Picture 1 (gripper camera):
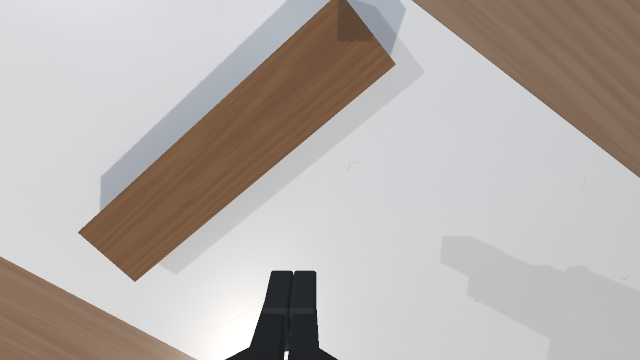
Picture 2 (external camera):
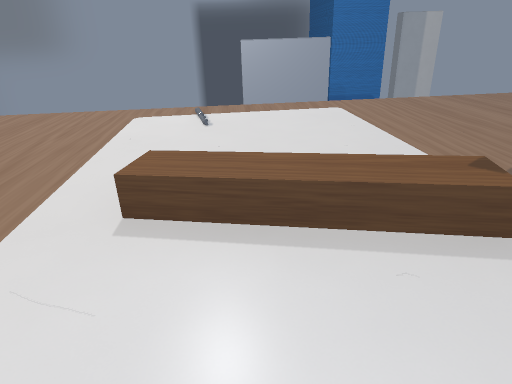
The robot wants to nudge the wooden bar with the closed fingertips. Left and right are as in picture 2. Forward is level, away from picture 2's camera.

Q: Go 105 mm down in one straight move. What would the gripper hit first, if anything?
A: The table
